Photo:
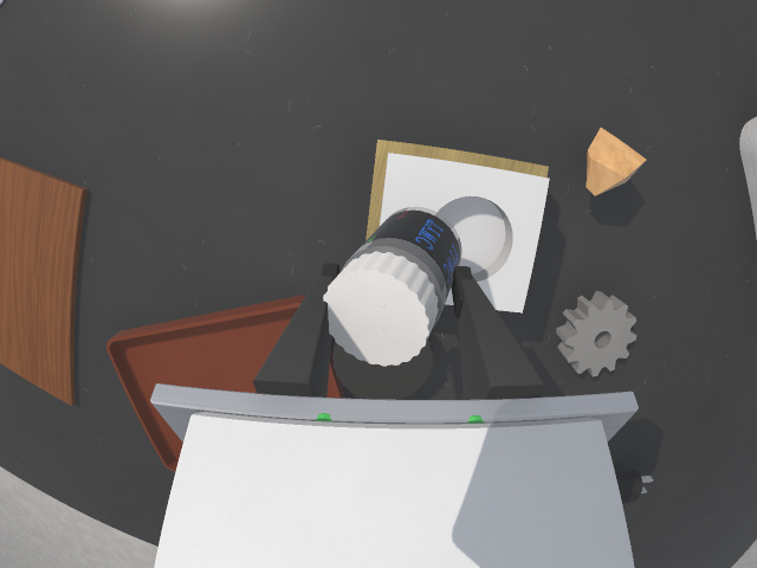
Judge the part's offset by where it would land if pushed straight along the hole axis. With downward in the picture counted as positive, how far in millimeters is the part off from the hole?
-1 mm

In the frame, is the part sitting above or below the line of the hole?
Above

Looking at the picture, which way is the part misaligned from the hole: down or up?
Up

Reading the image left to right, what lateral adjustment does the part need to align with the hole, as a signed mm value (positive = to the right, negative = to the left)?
+24 mm

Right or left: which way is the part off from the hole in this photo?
It's off to the left.

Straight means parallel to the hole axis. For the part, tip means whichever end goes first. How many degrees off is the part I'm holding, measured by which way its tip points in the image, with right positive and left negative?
18°

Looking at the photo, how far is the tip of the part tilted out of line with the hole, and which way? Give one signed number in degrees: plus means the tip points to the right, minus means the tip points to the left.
18°

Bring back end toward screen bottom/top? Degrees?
Toward screen top, 10°
